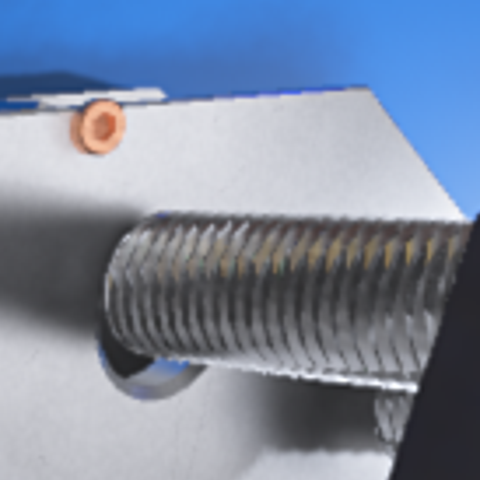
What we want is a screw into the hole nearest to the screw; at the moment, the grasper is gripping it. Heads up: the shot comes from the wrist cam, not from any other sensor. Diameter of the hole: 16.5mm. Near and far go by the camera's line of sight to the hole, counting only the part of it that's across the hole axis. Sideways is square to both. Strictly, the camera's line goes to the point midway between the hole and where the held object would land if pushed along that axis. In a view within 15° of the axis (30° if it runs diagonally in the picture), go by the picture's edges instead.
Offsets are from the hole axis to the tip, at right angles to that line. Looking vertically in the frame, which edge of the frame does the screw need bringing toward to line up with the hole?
The bottom edge
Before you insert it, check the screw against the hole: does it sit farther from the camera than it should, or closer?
Closer
